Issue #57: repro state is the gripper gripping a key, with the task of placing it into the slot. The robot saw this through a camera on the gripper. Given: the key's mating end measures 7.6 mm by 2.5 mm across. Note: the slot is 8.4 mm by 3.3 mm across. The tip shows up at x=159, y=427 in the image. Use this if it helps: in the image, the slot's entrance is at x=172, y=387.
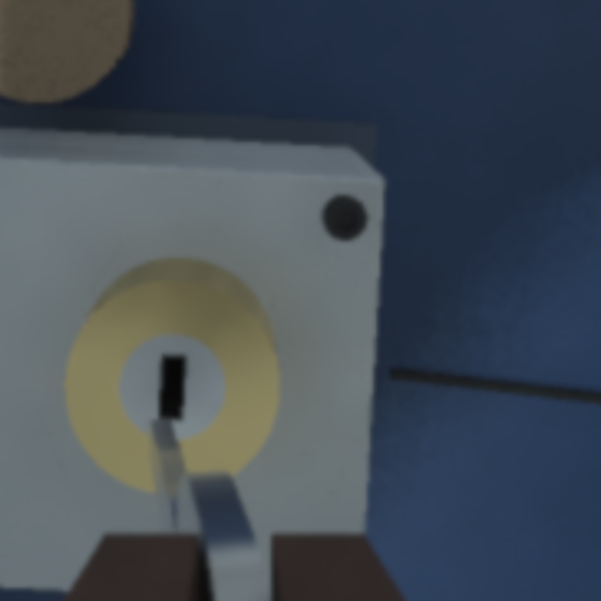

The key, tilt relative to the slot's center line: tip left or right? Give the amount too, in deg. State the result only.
10.1° left

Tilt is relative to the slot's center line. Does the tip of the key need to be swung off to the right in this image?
Yes.

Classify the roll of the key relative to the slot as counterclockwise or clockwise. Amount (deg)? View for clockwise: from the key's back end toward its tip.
3.2° counterclockwise

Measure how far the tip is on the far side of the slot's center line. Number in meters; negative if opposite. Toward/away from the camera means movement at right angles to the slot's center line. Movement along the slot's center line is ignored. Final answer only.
0.003

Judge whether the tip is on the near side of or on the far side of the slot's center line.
far side

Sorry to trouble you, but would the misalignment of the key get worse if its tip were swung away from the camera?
Yes

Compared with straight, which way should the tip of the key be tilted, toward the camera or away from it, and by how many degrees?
Toward the camera, 2.3°

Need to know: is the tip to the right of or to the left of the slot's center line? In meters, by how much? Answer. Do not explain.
0.001 m left

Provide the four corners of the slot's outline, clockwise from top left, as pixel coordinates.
x=161, y=353, x=187, y=355, x=183, y=420, x=157, y=419

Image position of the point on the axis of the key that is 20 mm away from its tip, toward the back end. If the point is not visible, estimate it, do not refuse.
x=179, y=508

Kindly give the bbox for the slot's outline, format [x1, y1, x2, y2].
[157, 353, 187, 420]

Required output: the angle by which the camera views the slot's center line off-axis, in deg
20.8

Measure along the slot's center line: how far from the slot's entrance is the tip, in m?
0.006 m

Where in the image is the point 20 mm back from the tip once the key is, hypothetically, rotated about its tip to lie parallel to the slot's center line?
x=143, y=511

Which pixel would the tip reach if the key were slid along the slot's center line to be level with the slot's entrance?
x=163, y=407
